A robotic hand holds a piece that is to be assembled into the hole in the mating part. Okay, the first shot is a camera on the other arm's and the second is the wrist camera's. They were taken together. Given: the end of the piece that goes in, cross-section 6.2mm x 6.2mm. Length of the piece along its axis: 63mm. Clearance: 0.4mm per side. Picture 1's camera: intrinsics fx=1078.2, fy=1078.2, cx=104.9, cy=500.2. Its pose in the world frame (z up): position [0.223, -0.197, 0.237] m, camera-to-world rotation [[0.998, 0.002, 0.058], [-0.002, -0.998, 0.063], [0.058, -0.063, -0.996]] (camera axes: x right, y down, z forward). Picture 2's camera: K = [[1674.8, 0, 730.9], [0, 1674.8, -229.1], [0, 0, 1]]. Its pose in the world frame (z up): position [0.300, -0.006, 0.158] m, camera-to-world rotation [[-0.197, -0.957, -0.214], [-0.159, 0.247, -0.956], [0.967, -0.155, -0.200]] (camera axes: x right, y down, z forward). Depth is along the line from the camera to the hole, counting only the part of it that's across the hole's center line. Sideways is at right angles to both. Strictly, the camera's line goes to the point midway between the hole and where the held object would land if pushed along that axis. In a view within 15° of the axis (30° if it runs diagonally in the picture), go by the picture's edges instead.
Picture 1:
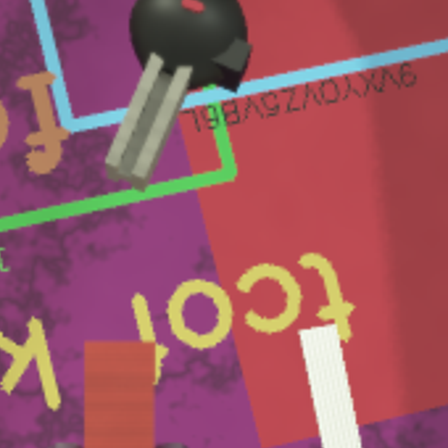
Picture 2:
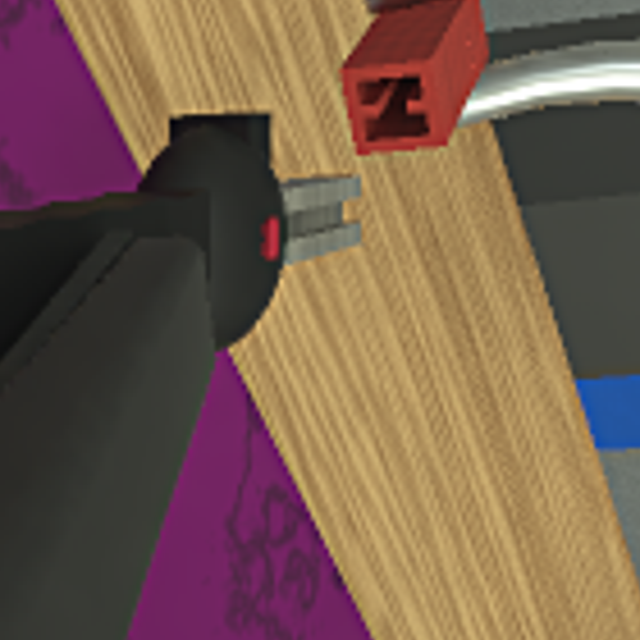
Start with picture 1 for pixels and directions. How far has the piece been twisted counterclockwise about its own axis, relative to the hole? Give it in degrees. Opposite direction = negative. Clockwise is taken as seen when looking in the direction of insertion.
-2
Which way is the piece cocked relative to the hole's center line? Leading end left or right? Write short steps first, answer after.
Leading end at [124, 178]
20 mm back along its center line: [178, 54]
If it were straight, that would be at [125, 37]
The difference has a component of 53.5 px right
At about 6.89 px/mm, that's 53.5 / 6.89 = 7.8 mm
Its rear end leans asin(7.8 / 20) = 23° that way, so its leading end points left
So: left
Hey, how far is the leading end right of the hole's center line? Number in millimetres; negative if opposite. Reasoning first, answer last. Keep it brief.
Leading end at [124, 178], hole at [119, 344]
Gap along the axis ≈ 24.0 mm
Pushed straight in, it lands at [123, 344]
Its miss has a component of 4.1 px right
Scale that way ≈ 6.82 px/mm
Offset = 4.1 / 6.82 = 0.6 mm
So: 0.6
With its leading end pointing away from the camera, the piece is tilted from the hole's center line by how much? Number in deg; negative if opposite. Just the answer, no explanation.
-6
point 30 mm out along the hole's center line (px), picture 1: [120, 136]
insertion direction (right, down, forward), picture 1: [0.00, 1.00, 0.05]
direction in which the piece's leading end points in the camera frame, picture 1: [-0.39, 0.92, -0.05]
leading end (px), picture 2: [332, 209]
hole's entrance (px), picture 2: [392, 108]
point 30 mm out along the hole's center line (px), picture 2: [313, 248]
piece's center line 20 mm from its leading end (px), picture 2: [229, 233]
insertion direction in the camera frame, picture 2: [0.04, -0.23, 0.97]
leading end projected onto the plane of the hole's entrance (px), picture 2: [393, 103]
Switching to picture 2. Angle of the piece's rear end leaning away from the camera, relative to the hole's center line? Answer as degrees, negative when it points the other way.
-15
